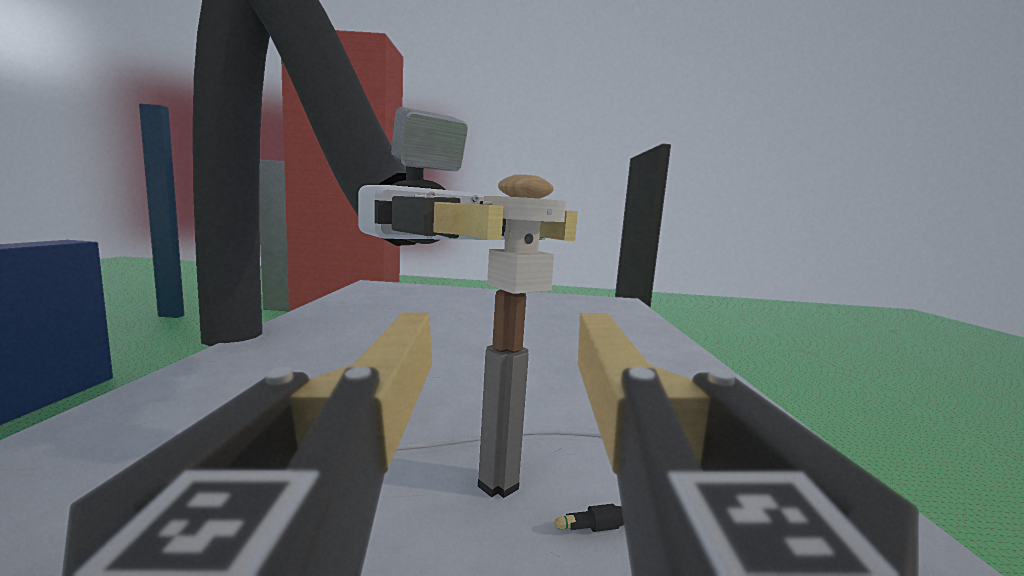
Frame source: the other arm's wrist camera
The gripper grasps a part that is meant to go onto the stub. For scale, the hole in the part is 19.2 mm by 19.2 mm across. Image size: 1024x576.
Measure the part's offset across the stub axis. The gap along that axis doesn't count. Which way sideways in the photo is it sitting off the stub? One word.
right
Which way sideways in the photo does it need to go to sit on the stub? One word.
left
